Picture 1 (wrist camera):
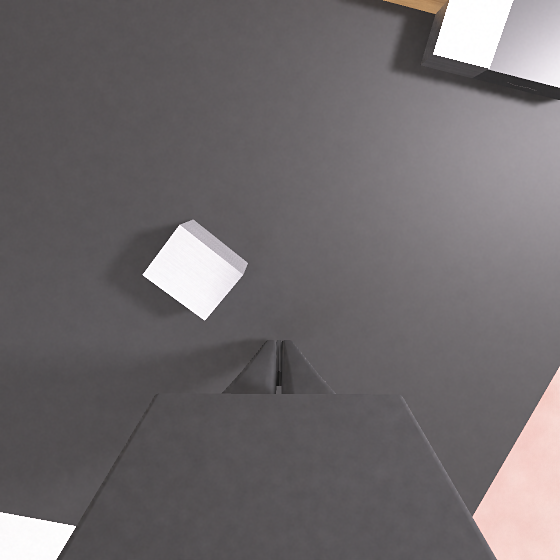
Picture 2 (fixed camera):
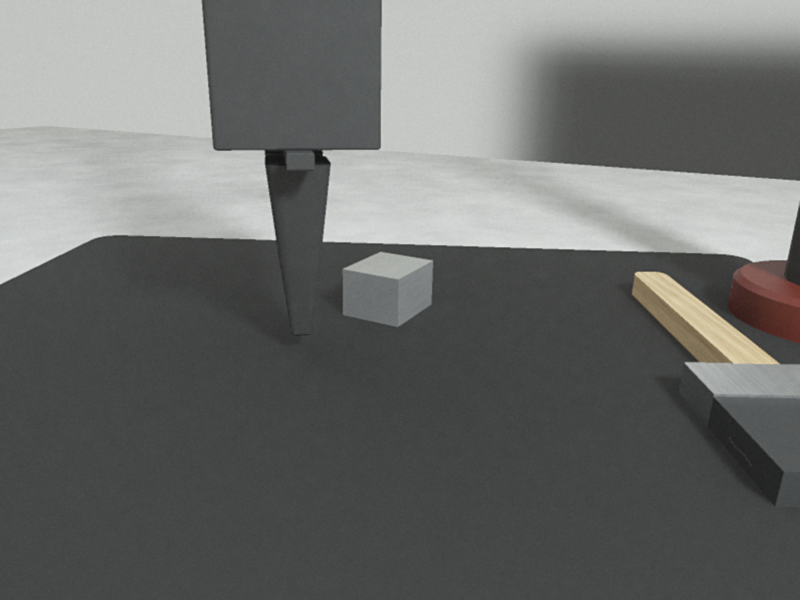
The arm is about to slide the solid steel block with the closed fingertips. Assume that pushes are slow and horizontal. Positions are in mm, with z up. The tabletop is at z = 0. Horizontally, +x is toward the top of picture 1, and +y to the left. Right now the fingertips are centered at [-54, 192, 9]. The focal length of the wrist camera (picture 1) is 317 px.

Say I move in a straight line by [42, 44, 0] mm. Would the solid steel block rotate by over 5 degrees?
Yes.
